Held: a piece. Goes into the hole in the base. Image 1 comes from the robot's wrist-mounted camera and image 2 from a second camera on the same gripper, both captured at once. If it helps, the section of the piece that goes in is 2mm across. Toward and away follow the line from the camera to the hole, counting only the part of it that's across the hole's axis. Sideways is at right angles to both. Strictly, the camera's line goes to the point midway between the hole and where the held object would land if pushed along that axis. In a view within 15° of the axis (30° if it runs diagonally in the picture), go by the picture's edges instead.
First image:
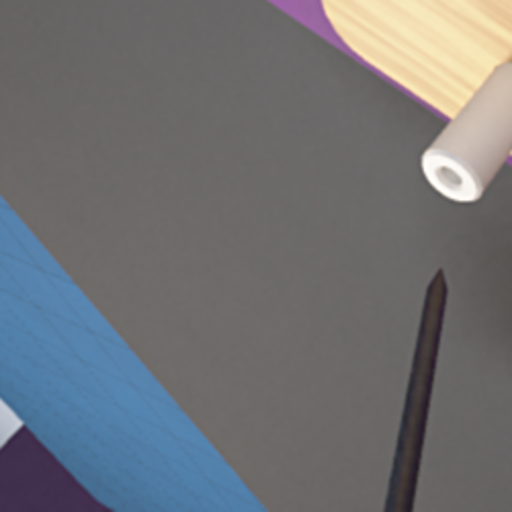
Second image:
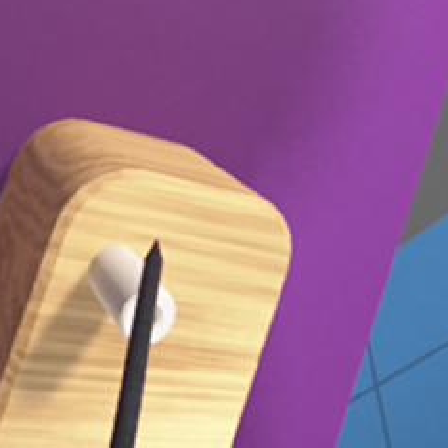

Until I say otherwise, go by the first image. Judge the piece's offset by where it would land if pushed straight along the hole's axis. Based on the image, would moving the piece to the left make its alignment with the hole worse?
No

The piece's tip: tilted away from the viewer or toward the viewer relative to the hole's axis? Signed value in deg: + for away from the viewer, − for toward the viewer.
+28

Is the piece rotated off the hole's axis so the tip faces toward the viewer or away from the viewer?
away

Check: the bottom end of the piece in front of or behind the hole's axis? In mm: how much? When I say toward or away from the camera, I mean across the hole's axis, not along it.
behind, 9.0 mm

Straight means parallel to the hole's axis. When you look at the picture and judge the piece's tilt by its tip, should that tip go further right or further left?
The tip should go further right.
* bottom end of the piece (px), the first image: (440, 269)
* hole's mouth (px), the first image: (449, 178)
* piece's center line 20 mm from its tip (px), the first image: (410, 442)
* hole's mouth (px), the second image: (149, 318)
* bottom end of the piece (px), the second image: (156, 240)
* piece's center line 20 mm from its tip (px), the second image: (128, 406)
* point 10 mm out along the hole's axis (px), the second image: (183, 364)
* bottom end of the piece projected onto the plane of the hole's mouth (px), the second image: (146, 230)
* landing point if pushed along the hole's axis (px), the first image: (458, 244)

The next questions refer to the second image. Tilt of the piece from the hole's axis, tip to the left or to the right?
right

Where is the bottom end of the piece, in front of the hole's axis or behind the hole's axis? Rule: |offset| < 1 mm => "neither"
in front

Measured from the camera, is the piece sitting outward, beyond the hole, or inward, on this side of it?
Inward
